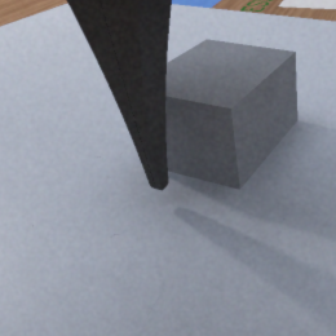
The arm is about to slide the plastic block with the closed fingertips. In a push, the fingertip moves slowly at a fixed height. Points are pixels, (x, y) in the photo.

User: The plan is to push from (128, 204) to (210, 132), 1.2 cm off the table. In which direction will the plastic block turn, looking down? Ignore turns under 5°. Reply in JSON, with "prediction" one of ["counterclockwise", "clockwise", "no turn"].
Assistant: {"prediction": "no turn"}
